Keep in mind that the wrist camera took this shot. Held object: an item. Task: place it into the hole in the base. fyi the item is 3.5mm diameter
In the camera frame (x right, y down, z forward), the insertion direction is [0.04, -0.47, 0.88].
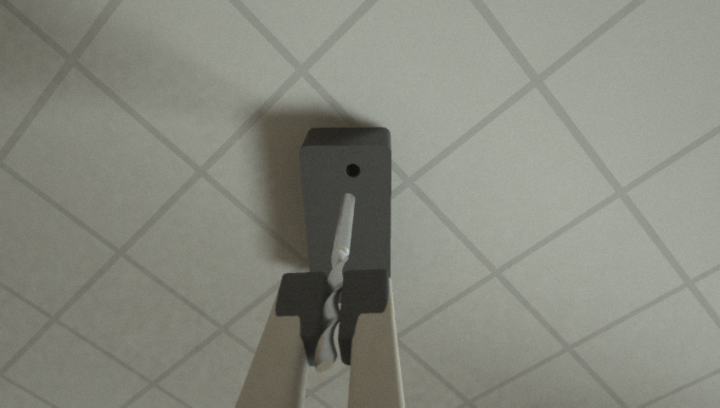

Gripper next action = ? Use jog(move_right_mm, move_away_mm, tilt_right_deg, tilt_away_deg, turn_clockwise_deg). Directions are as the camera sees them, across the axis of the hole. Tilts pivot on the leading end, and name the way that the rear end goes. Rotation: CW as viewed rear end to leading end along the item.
jog(0.0, 0.1, 0, 0, 0)
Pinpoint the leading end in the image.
[348, 198]
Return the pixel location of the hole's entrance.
[352, 170]
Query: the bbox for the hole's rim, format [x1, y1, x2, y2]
[345, 164, 359, 177]
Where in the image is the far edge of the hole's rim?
[351, 177]
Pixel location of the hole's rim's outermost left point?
[345, 169]
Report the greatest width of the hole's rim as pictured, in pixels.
14 px
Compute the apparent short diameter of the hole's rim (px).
13 px
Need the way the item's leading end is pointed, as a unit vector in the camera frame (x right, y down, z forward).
[0.04, -0.47, 0.88]
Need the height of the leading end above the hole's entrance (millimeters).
18 mm
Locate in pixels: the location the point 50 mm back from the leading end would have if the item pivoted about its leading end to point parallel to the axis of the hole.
[327, 344]
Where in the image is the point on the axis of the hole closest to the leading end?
[348, 199]
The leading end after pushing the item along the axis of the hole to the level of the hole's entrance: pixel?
[352, 170]
